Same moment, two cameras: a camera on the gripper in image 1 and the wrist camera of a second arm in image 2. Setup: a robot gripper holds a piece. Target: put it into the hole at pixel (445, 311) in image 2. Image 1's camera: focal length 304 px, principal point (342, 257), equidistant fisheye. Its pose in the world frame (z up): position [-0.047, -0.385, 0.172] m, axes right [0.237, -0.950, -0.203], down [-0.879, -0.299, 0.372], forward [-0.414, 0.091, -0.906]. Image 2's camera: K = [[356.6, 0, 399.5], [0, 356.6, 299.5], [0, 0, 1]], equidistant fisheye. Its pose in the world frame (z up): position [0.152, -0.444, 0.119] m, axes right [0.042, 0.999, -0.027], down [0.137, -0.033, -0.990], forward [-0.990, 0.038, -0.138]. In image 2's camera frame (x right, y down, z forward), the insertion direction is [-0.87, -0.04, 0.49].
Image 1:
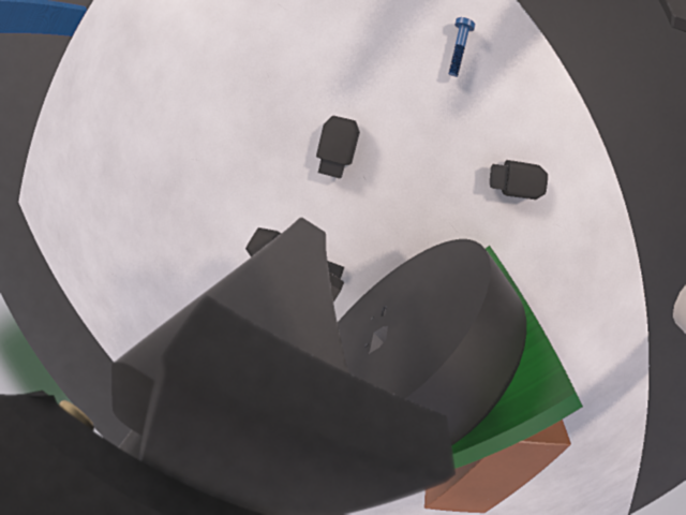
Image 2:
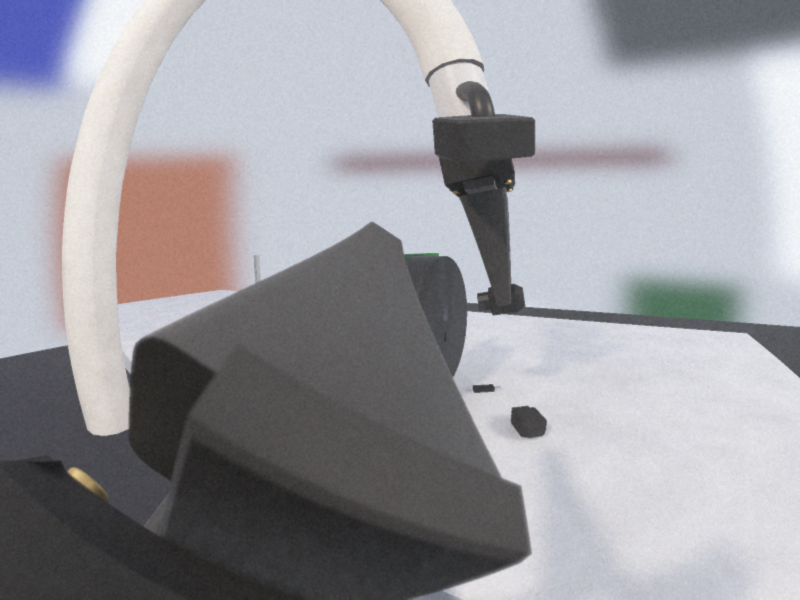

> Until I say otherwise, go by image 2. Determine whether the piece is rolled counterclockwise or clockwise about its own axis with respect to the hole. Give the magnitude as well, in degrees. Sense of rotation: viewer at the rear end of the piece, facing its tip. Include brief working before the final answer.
Across its tip, its midline runs from (476, 296) to (480, 310)
Matched to the hole, that would run from (477, 294) to (480, 312)
So it's rolled about 29° counterclockwise
=> counterclockwise, 29°

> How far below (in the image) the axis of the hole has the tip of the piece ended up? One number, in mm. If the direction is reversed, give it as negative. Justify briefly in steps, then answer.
Tip at (478, 303), hole at (445, 311)
Gap along the axis ≈ 29.8 mm
Pushed straight in, it lands at (441, 301)
Its miss has a component of 10.0 px toward the top of the picture
Scale that way ≈ 1.28 px/mm
Offset = 10.0 / 1.28 = 7.8 mm
=> -7.8

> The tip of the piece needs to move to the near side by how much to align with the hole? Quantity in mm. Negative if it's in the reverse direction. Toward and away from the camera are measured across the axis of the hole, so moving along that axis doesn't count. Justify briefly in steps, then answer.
Image 2: tip at (478, 303), hole at (445, 311)
Image 1: tip at (336, 289), hole at (379, 337)
Let g be the gap along the axis, d the offset away from image 2's camera, and s the offset downward in image 2
s ≈ -7.8 mm
In image 2 it looks 24.5 mm out along the axis: 0.93 g + 0.37 d + 0.01 s = 24.5
In image 1 it looks 1.4 mm across the axis (right is positive): -0.77 d + 0.64 s = 1.4
Solving: g = 29.7 mm, d = -8.3 mm
=> -8.3

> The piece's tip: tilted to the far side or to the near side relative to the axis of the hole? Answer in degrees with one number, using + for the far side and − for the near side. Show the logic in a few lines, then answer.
If it were straight, the piece would be seen about 73° from end-on
It's seen about 83° from end-on
Its rear end leans 83 - 73 = 10° to the far side, so its tip points to the near side
=> -10

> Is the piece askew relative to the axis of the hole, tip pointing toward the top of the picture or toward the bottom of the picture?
down
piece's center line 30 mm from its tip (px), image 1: (263, 244)
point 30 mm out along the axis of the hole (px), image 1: (329, 287)
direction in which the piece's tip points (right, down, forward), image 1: [0.82, 0.52, 0.21]
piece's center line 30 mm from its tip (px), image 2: (518, 297)
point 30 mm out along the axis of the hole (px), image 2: (481, 314)
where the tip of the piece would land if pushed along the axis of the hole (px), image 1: (390, 343)
